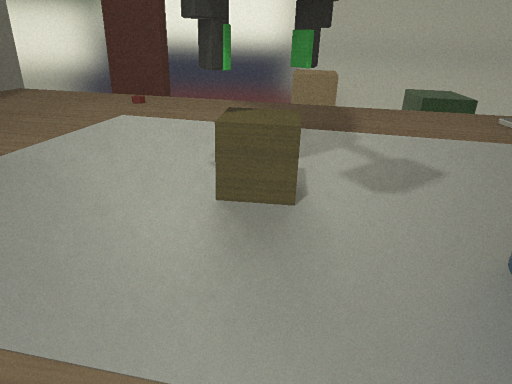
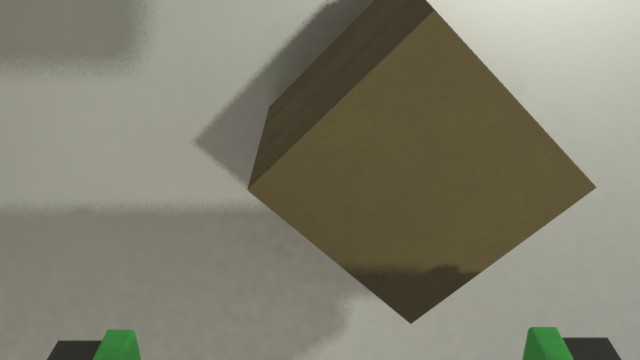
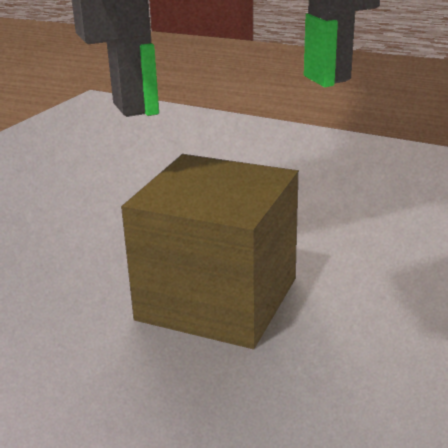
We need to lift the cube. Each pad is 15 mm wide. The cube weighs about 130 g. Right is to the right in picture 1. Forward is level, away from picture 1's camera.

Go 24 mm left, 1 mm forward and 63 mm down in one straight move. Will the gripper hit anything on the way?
No
